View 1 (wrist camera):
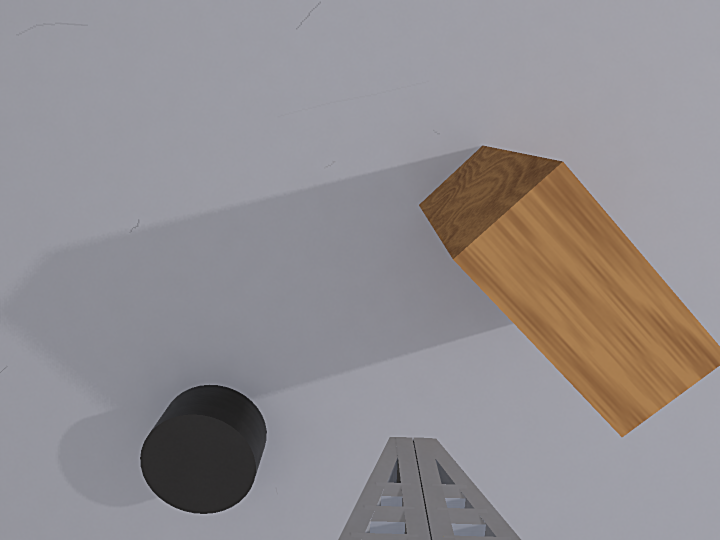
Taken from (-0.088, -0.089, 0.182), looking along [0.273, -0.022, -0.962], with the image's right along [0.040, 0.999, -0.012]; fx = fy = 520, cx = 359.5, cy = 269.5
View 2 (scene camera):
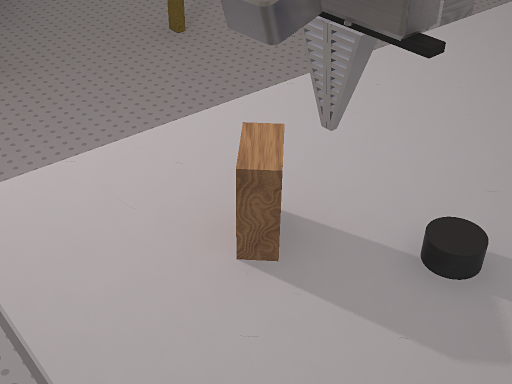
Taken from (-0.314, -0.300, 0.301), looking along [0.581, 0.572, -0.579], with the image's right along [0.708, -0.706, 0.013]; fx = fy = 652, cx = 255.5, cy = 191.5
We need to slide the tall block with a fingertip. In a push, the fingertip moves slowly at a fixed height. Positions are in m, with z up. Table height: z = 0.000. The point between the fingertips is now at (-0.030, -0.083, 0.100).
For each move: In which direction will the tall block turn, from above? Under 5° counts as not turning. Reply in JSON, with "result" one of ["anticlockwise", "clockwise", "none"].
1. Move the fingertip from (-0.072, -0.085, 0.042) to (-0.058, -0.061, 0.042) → {"result": "none"}
